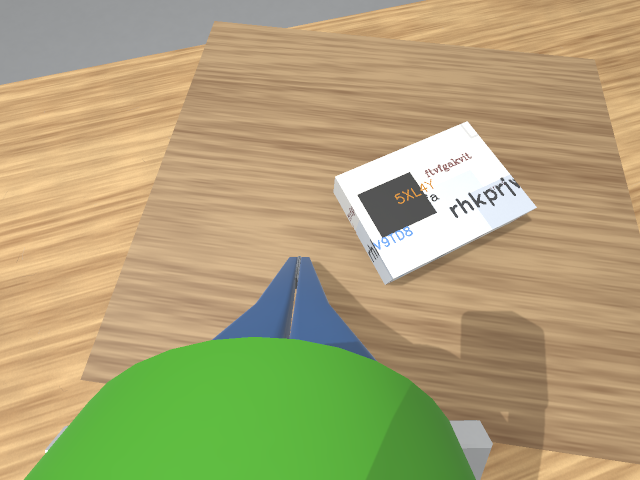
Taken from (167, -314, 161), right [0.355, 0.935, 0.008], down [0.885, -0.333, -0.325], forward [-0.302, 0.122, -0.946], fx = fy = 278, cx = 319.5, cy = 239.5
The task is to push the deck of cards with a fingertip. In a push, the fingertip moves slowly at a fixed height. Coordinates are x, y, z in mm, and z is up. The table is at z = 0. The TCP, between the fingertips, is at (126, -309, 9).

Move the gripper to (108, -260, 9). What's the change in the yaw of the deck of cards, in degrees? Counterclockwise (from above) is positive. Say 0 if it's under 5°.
-7

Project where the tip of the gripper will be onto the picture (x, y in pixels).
(366, 205)
